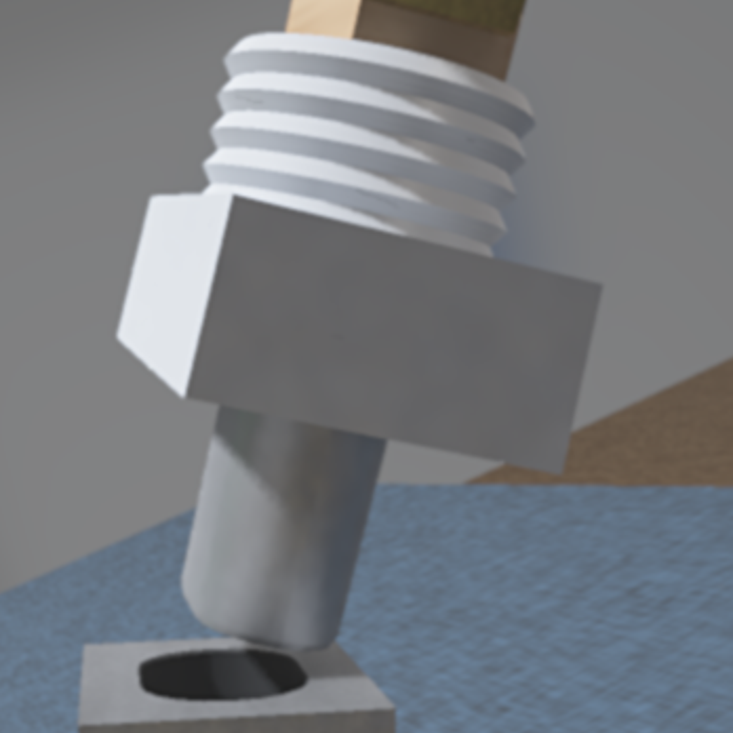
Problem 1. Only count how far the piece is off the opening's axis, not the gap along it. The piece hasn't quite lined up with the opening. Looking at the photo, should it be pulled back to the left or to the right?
It should be pulled back to the left.
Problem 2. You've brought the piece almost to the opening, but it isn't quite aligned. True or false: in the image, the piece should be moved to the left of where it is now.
True
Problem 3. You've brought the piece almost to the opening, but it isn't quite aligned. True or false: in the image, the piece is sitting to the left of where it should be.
False
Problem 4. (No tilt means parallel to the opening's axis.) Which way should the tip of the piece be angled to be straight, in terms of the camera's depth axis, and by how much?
Toward the camera, 5°
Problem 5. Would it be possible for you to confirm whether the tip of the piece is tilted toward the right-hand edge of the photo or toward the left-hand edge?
It is tilted toward the left-hand edge.
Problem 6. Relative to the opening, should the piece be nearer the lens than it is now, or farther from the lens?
Nearer
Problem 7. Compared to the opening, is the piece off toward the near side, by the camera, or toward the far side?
Toward the far side, 7.1 mm.
